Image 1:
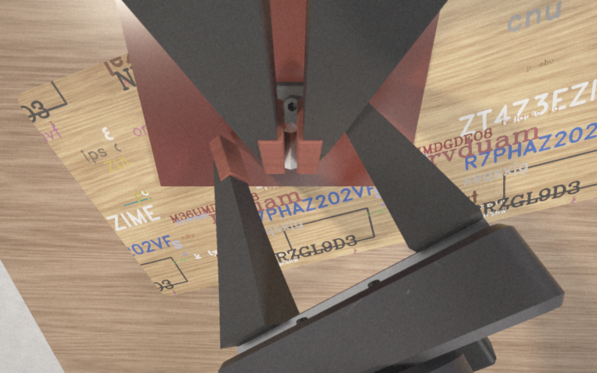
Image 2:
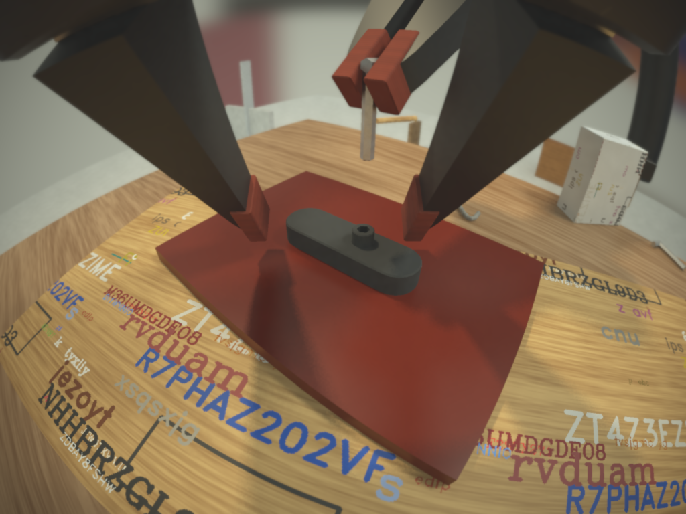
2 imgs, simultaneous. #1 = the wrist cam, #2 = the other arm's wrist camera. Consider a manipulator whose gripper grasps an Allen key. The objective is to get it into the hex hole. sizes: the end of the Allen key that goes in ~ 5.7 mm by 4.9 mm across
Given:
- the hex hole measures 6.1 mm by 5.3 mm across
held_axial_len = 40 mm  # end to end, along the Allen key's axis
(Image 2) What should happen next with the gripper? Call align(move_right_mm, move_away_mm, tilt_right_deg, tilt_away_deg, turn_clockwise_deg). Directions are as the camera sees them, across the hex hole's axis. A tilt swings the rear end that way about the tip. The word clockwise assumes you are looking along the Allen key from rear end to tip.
align(0.0, 0.0, 0, 0, 0)
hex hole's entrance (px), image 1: [292, 106]
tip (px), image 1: [291, 127]
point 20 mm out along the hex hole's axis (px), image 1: [291, 118]
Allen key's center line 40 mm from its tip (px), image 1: [290, 162]
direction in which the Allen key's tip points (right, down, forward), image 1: [0.00, -0.52, 0.85]
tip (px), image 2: [367, 158]
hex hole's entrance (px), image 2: [363, 229]
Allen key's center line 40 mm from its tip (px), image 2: [371, 59]
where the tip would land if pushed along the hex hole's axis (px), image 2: [363, 229]
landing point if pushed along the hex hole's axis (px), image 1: [292, 106]
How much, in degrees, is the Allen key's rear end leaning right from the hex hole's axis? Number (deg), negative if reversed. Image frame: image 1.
0
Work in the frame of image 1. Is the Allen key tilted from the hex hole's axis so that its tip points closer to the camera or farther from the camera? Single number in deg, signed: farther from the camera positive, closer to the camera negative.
0
